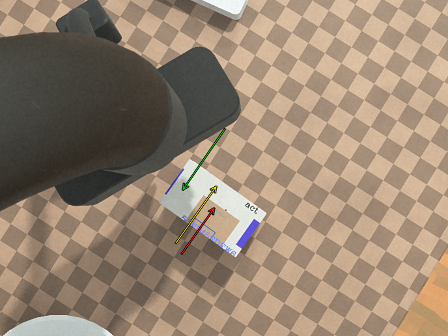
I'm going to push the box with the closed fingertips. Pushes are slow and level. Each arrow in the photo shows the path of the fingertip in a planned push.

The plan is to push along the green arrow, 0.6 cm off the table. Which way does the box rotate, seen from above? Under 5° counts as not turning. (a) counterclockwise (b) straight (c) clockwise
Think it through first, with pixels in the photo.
The push goes from (224, 129) to (183, 189).
In the photo, it goes mostly down.
The center of mass is at (214, 207).
The push's line passes left of the center of mass.
Pushing down, left of the center of mass, turns it counterclockwise.
Answer: a
